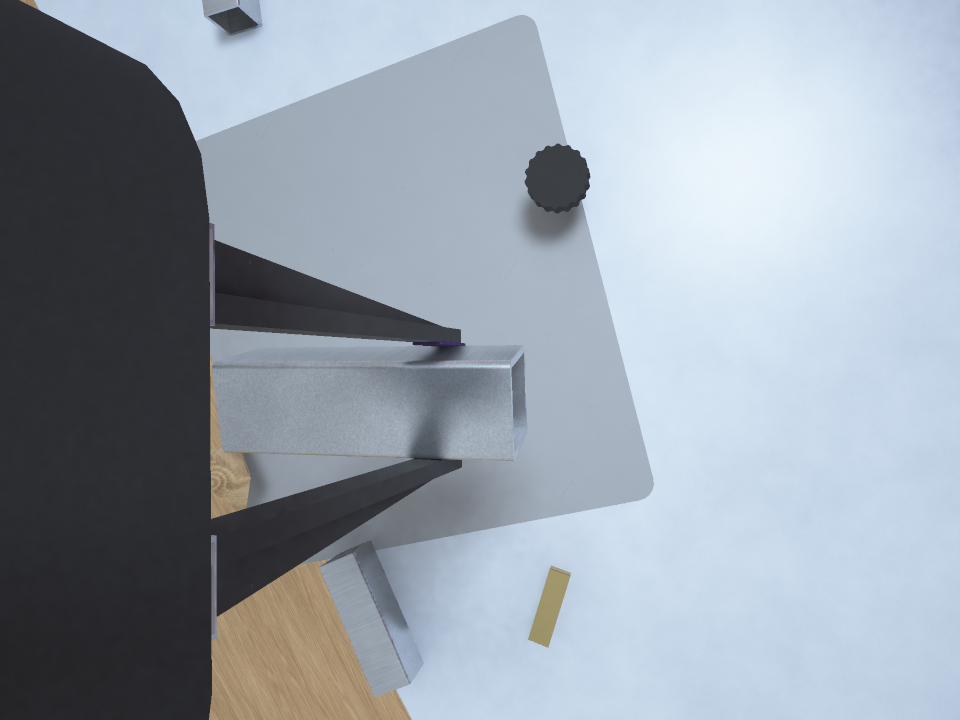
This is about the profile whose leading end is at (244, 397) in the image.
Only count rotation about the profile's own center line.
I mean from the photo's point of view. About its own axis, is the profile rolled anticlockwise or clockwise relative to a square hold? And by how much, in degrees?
11 degrees anticlockwise
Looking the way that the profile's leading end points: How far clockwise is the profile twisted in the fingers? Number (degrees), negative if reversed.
-11
